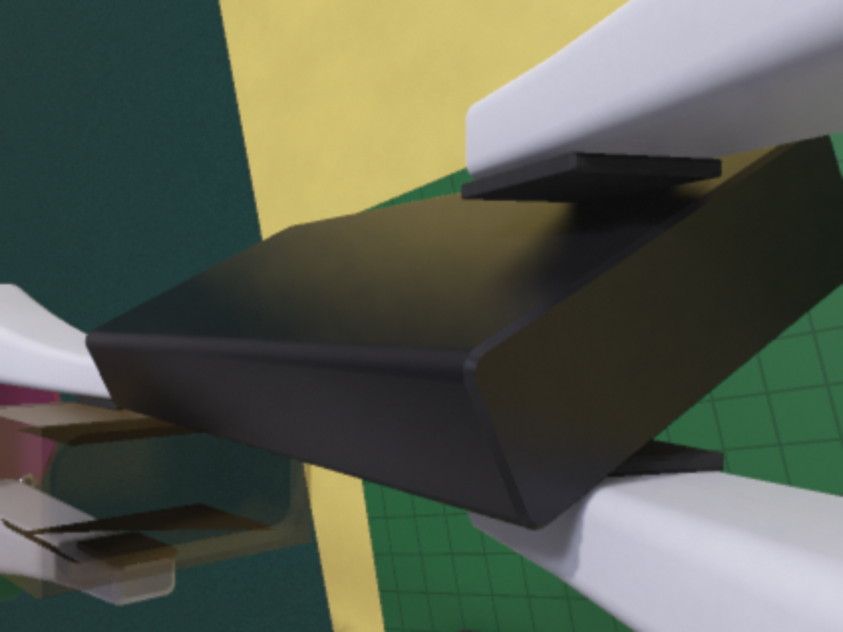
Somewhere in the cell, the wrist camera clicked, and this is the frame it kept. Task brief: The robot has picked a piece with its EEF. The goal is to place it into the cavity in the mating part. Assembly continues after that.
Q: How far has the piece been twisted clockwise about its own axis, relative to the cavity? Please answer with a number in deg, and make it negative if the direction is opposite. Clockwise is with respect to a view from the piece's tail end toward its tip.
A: -26
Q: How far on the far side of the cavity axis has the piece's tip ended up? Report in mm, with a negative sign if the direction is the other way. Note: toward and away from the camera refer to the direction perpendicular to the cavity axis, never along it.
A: -6.0
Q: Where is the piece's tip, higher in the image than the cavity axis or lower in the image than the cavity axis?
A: Higher
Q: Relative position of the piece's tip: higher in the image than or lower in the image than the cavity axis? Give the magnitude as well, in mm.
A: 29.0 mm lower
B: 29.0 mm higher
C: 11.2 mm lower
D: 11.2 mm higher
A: B
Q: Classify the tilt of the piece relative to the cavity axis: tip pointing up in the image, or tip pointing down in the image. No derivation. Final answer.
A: Up
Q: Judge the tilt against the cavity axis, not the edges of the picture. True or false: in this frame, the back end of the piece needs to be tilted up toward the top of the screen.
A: True
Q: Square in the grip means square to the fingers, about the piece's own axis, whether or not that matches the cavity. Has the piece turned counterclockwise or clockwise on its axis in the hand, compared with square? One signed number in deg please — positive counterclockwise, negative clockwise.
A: 26
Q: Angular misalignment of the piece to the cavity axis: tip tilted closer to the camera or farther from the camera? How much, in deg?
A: Farther, 11 deg
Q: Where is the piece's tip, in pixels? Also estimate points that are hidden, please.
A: (211, 312)
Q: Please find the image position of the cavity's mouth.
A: (191, 490)
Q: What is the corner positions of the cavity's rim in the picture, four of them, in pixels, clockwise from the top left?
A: (62, 449), (297, 424), (297, 525), (62, 571)
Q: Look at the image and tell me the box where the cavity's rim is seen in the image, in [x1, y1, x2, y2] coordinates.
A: [62, 424, 297, 571]
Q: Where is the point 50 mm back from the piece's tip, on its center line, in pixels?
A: (410, 309)
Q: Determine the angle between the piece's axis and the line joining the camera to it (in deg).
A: 25 deg
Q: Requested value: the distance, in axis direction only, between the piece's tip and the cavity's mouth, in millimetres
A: 6.3 mm
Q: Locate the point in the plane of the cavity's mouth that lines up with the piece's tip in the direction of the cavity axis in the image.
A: (189, 312)
